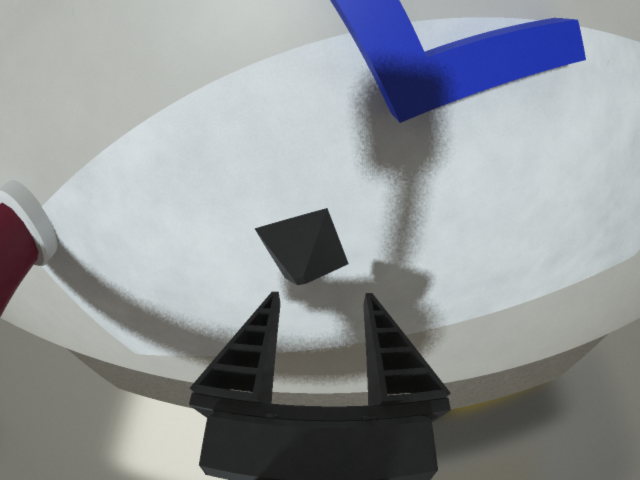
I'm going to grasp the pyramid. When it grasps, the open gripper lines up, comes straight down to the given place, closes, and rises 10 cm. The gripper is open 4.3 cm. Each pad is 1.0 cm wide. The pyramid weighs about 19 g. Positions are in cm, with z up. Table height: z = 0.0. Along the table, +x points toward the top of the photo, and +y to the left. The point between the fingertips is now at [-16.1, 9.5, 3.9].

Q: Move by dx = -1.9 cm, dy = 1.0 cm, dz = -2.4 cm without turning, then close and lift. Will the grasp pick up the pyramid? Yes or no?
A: No
